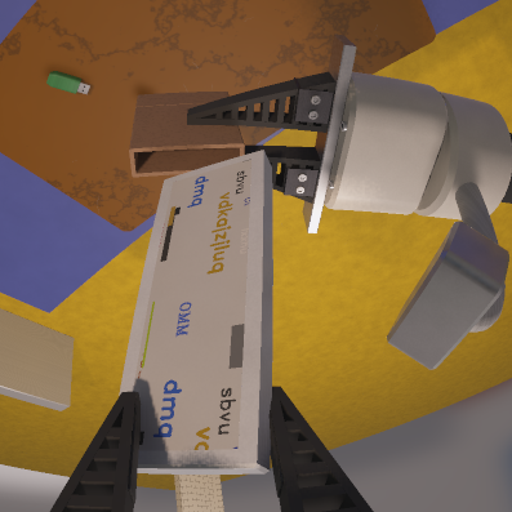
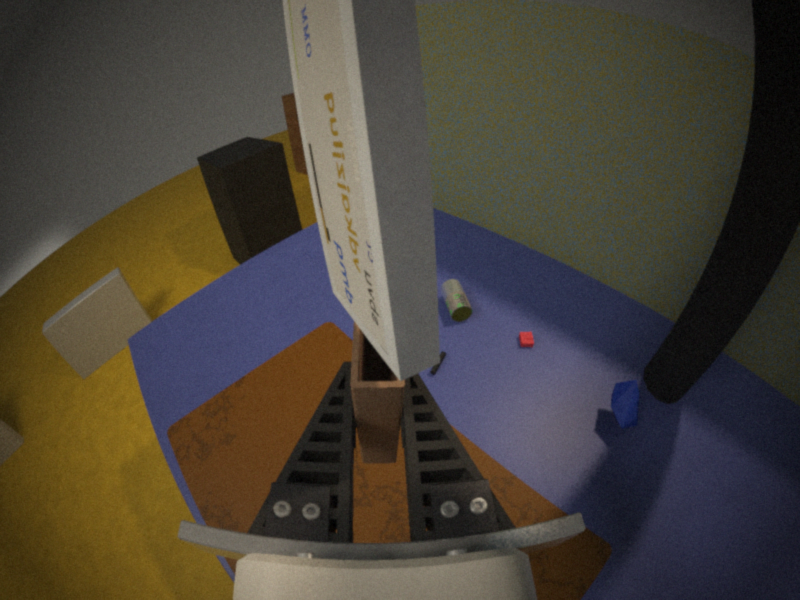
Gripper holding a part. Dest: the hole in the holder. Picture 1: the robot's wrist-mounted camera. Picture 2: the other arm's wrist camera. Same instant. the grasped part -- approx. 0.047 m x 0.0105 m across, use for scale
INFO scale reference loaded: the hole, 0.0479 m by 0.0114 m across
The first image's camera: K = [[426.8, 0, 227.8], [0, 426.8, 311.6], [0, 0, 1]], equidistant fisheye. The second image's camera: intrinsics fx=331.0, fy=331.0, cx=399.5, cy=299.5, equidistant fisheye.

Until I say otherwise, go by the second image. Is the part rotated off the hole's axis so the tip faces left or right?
Right
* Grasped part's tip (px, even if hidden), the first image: (217, 172)
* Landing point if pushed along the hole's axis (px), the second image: (377, 350)
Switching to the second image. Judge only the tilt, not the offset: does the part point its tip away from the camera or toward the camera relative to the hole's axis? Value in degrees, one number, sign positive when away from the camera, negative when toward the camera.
-10
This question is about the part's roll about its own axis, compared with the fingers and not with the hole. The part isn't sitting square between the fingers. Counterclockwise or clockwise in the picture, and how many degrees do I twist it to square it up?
Clockwise, 26°
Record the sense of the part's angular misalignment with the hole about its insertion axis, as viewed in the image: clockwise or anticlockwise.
anticlockwise
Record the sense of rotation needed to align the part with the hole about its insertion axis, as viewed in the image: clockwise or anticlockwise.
clockwise
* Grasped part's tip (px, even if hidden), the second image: (377, 324)
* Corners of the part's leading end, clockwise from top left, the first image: (167, 179), (262, 150), (269, 165), (176, 192)
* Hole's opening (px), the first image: (187, 160)
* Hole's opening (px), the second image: (377, 321)
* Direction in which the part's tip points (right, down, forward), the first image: [0.06, -0.85, 0.52]
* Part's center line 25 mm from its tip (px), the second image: (364, 242)
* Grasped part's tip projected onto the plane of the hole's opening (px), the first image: (214, 158)
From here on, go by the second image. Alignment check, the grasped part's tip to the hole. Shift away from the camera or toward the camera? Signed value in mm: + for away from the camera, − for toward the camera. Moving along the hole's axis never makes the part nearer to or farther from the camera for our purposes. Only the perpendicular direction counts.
+12.5
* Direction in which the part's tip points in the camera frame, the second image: [0.10, 0.83, 0.54]
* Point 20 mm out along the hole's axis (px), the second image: (376, 273)
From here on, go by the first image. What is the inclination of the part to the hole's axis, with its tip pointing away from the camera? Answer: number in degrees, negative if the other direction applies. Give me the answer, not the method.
-7
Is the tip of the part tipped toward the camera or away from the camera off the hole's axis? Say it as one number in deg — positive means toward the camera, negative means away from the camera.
+7
